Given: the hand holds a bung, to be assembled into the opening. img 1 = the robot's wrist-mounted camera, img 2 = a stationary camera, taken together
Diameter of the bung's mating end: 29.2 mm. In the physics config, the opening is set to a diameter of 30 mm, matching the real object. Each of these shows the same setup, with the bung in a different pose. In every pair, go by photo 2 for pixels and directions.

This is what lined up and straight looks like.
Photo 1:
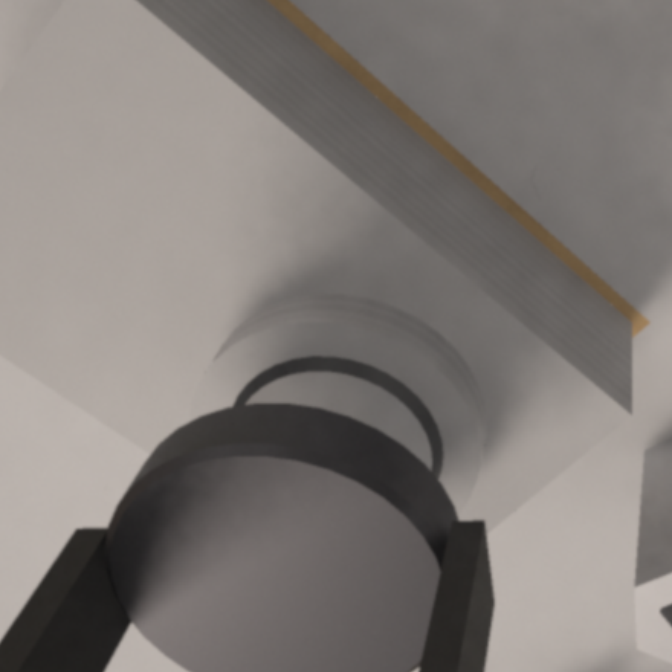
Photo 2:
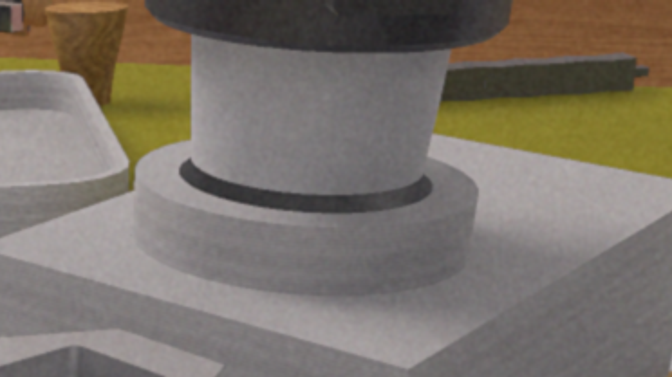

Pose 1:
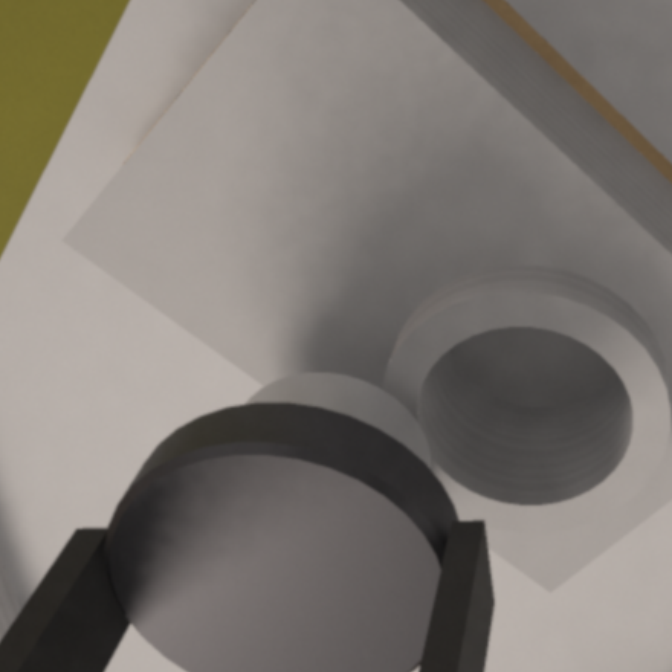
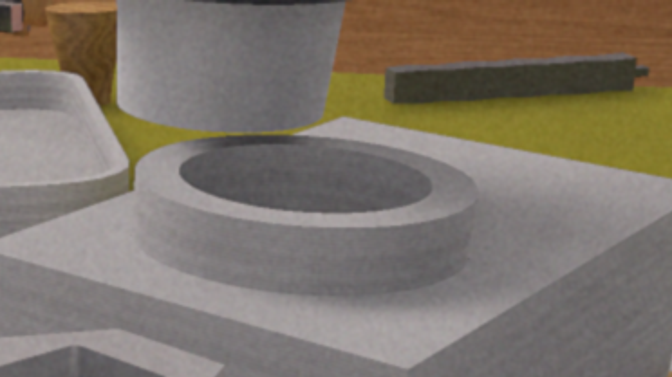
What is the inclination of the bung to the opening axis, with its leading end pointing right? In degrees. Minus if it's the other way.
0
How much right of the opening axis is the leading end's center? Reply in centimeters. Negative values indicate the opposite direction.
-1.1

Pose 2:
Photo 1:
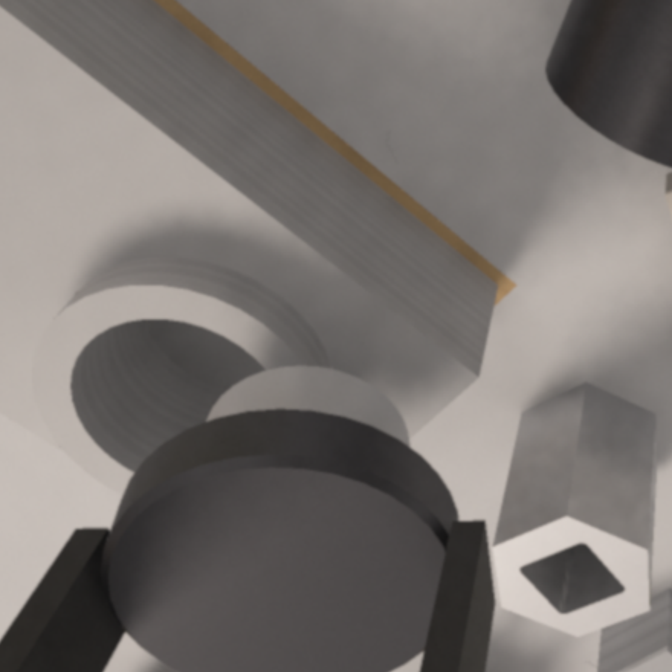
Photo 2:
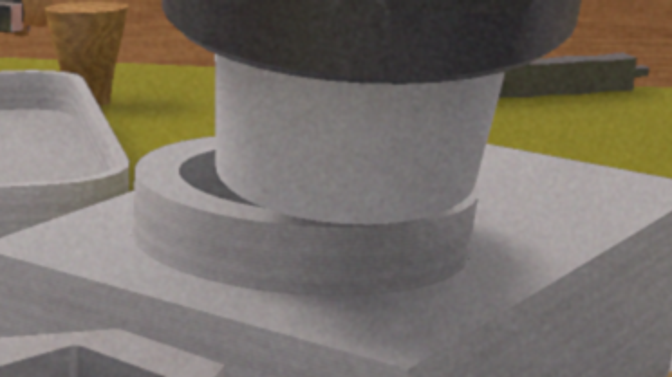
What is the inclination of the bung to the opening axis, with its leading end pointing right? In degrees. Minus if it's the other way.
0
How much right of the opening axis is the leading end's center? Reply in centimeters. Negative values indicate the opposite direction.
0.4
